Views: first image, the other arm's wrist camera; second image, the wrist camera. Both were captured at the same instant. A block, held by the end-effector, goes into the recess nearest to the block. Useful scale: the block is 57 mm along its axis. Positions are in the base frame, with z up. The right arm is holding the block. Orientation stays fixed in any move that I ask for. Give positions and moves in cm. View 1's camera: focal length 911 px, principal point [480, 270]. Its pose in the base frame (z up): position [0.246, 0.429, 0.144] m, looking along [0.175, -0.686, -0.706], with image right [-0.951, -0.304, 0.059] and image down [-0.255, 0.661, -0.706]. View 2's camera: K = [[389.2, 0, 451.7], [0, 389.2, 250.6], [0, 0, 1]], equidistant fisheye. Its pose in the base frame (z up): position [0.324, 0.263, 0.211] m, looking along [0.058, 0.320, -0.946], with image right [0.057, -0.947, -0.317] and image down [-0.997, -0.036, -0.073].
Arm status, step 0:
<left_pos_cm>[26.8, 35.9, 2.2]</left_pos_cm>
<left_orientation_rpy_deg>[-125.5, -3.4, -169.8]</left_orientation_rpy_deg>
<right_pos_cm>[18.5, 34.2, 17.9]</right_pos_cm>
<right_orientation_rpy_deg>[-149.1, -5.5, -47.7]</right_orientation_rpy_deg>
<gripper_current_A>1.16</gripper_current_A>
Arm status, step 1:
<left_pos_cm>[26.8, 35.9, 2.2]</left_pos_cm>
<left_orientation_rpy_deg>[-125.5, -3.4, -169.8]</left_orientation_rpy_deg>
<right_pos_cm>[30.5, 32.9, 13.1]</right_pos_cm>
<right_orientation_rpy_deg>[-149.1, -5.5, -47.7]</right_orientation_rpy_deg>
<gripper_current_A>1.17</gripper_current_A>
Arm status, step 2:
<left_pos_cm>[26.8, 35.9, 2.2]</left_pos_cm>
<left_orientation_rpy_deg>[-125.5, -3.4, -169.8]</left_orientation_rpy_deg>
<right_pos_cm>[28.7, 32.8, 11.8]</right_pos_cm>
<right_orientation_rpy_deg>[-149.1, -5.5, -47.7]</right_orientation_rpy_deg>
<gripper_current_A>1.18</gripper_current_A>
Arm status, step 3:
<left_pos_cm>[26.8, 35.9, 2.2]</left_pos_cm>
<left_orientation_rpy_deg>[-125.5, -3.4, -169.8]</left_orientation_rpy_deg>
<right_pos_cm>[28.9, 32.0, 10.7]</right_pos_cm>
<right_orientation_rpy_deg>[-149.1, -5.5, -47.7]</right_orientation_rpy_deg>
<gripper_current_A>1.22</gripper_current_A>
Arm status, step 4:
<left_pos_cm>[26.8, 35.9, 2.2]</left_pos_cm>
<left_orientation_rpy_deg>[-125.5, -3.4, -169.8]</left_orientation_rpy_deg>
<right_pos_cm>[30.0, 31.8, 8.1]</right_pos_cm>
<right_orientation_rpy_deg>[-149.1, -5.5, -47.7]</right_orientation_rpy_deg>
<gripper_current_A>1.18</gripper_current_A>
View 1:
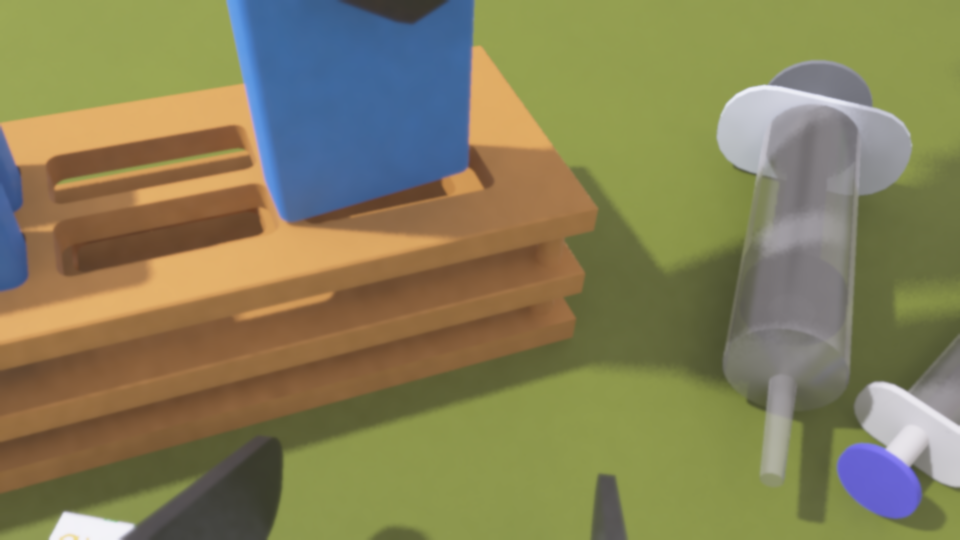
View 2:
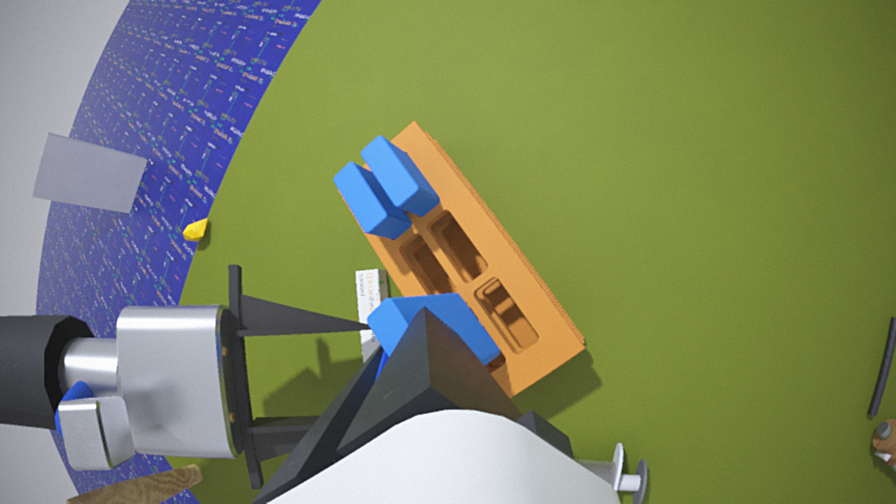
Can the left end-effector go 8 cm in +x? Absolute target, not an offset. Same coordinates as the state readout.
[34.8, 35.9, 2.2]

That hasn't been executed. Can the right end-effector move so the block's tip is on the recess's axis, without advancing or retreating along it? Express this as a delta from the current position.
[-0.4, -0.2, 0.0]

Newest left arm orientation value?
[-125.5, -3.4, -169.8]
